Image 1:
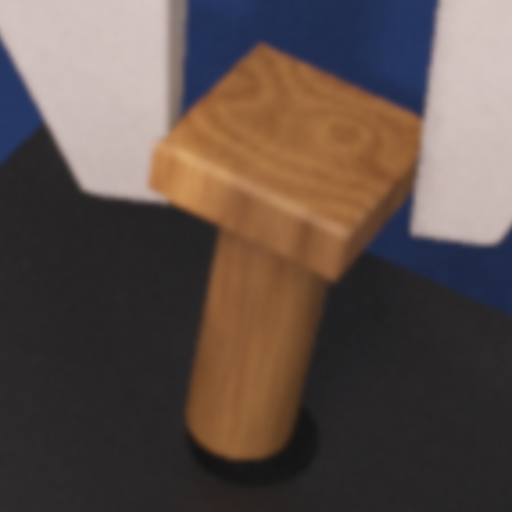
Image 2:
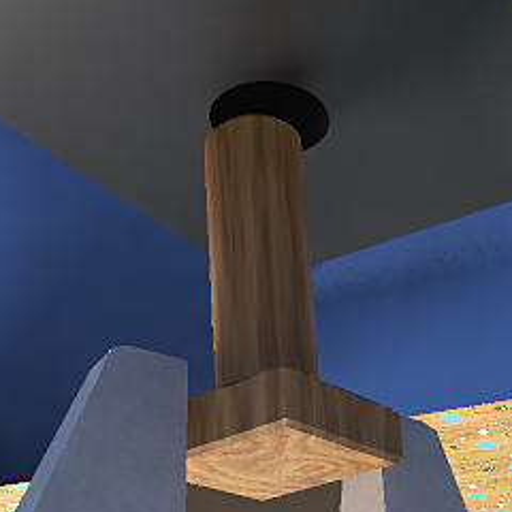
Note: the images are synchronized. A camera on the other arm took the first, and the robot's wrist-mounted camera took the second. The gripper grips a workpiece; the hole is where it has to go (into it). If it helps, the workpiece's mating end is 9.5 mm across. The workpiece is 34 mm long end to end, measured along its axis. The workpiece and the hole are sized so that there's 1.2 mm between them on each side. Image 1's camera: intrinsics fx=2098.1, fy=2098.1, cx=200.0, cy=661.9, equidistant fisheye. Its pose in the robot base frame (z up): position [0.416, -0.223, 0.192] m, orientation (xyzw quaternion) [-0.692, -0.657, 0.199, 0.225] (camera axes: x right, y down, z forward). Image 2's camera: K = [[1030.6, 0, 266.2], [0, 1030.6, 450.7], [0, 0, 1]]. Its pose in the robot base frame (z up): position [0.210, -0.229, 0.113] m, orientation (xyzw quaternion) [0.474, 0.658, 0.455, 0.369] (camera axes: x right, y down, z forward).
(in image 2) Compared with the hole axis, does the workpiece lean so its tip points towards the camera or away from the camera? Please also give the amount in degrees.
Towards, 1 deg
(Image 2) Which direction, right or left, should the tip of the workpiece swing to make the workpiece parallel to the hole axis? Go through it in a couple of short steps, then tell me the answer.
Tip at (252, 138)
30 mm back along its center line: (270, 427)
If it were straight, that would be at (232, 426)
The difference has a component of 38.2 px right
At about 11.23 px/mm, that's 38.2 / 11.23 = 3.4 mm
Its rear end leans asin(3.4 / 30) = 7° that way, so its tip points left
Answer: Right
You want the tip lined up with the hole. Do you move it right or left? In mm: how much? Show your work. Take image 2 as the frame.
Tip at (252, 138), hole at (269, 120)
Gap along the axis ≈ 2.1 mm
Pushed straight in, it lands at (253, 120)
Its miss has a component of 15.6 px left
Scale that way ≈ 10.15 px/mm
Offset = 15.6 / 10.15 = 1.5 mm
Answer: Right, 1.5 mm
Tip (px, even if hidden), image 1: (238, 425)
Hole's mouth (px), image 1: (253, 436)
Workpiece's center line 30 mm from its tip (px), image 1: (293, 168)
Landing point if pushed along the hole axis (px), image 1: (237, 440)
